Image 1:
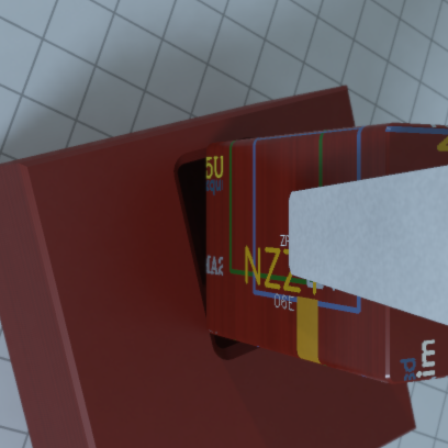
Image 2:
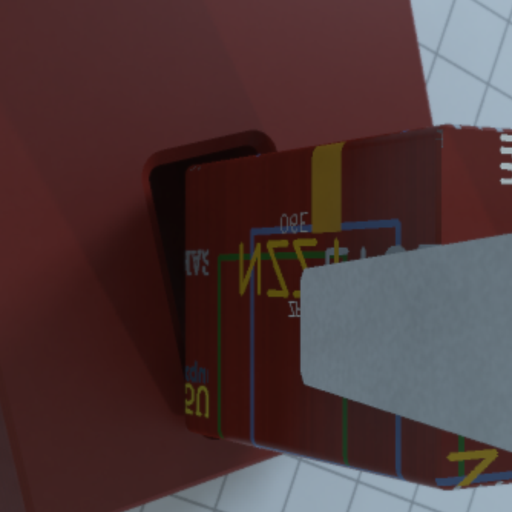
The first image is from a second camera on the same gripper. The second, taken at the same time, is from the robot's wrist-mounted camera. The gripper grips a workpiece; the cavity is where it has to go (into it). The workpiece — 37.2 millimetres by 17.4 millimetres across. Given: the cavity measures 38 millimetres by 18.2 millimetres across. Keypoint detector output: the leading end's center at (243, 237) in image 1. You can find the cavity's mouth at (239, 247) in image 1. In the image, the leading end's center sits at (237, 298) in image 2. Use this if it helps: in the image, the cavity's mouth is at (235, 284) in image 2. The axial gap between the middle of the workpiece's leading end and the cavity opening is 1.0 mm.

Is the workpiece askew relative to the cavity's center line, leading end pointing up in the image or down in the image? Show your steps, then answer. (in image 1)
Leading end at (243, 237)
10 mm back along its center line: (271, 239)
If it were straight, that would be at (273, 238)
The difference has a component of 1.4 px down in the image
At about 5.29 px/mm, that's 1.4 / 5.29 = 0.3 mm
Its back end leans asin(0.3 / 10) = 2° that way, so its leading end points up in the image
Answer: Up

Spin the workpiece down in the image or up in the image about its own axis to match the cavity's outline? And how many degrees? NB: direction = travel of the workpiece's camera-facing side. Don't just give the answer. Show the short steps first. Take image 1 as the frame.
Across its leading end, its midline runs from (243, 328) to (243, 146)
Matched to the cavity, that would run from (261, 324) to (224, 148)
So it's rolled about 14° up in the image
Answer: Down, 14 deg

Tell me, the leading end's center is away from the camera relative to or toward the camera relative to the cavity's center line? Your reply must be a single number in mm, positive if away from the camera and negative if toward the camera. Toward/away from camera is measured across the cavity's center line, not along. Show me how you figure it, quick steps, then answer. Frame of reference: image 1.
Image 1: leading end at (243, 237), cavity at (239, 247)
Image 2: leading end at (237, 298), cavity at (235, 284)
Let g be the gap along the axis, d the offset away from image 1's camera, and s the offset downward in image 1
s ≈ -2.0 mm
In image 1 it looks 0.7 mm out along the axis: 0.57 g + 0.82 d + 0.01 s = 0.7
In image 2 it looks 0.3 mm out along the axis: 0.48 g - 0.88 d = 0.3
Solving: g = 1.0 mm, d = 0.2 mm
Answer: 0.2

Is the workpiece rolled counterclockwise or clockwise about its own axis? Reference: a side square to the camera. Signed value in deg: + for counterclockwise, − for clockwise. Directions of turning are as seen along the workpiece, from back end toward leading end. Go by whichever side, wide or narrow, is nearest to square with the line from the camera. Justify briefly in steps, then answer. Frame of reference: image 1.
Across its leading end, its midline runs from (243, 328) to (243, 146)
Square to the camera, that would run from (236, 328) to (250, 146)
So it's rolled about 5° counterclockwise
Answer: 5
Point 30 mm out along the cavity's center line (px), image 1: (339, 251)
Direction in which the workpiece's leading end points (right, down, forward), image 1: [-0.47, 0.00, 0.88]
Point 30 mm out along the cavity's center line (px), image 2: (355, 291)
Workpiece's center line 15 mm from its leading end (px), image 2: (297, 300)
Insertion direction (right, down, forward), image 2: [-0.43, -0.02, 0.90]
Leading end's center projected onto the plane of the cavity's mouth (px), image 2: (233, 298)
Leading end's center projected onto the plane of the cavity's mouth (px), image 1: (240, 237)

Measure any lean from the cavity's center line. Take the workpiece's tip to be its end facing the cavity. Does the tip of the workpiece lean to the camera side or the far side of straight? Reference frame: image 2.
It leans to the camera side, by 3°.

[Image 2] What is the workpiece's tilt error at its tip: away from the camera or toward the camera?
The tip is off by 3° toward the camera.
